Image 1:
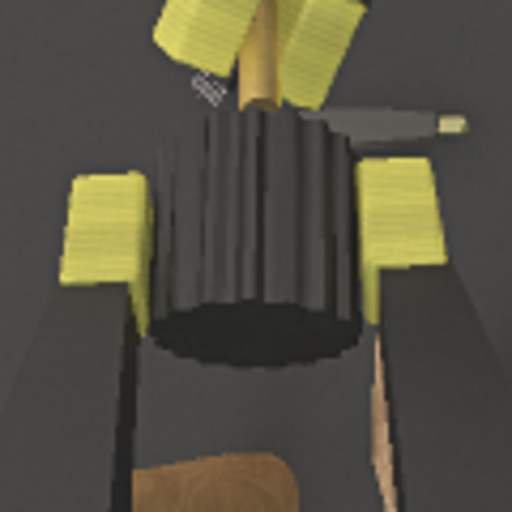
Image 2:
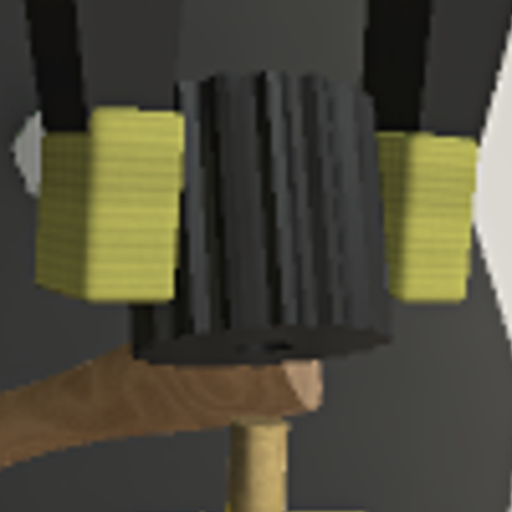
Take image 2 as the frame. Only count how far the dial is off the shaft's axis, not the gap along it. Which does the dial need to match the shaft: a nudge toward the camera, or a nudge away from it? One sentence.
It needs a nudge toward the camera.

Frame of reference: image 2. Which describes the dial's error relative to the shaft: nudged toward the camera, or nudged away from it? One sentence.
It's nudged away from the camera.

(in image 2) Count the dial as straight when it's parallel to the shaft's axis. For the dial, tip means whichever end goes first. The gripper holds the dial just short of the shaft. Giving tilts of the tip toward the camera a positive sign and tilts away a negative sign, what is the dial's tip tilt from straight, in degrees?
+16°

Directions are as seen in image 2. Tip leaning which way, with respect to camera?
Toward the camera.

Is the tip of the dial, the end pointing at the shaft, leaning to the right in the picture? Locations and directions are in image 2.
Yes

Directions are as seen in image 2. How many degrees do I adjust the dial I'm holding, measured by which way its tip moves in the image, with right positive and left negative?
-7°
